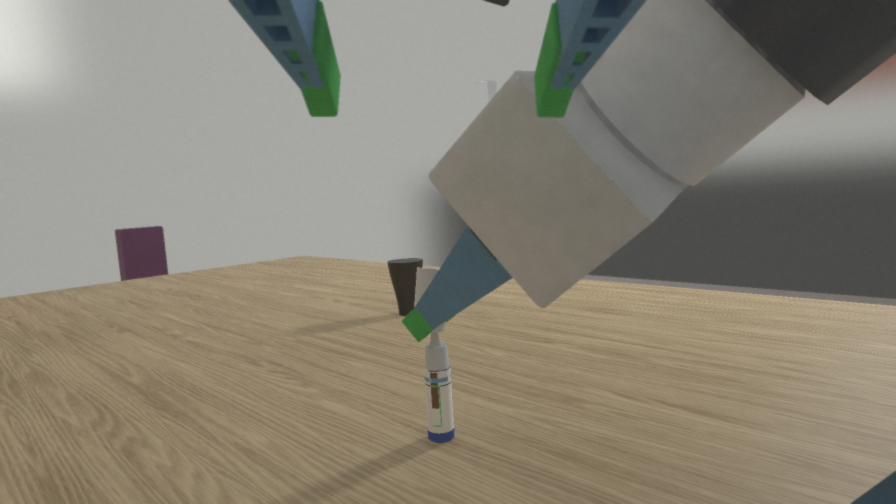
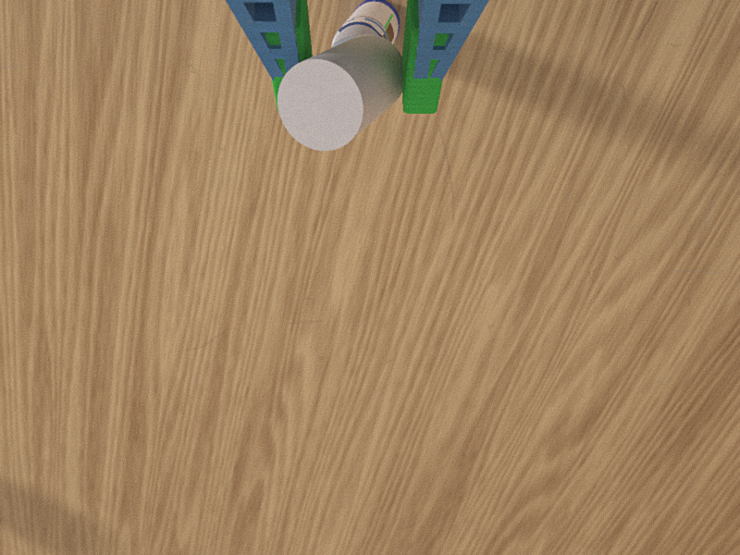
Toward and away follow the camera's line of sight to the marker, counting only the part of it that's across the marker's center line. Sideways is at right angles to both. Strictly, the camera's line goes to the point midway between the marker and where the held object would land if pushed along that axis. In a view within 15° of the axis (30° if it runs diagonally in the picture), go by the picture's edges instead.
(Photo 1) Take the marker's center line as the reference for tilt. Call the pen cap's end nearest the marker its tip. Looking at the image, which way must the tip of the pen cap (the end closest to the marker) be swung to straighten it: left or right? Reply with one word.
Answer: right
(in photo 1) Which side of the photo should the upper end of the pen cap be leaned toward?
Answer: The left.
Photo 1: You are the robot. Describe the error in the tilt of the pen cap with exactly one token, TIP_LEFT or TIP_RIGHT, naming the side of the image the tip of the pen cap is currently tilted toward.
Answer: TIP_LEFT
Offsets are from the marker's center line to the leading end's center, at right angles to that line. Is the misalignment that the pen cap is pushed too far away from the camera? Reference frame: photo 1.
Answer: No
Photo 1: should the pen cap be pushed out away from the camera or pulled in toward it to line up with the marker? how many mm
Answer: pushed out away from the camera, 4.4 mm
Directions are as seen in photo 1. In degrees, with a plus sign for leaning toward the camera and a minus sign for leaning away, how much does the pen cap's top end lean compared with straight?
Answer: -7°
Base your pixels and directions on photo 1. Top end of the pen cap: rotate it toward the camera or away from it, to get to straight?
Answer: Toward
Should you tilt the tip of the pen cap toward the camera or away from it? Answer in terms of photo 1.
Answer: away
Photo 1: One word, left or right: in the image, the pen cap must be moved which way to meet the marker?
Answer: right
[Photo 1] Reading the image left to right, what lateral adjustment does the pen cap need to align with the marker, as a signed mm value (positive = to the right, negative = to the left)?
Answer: +3.1 mm
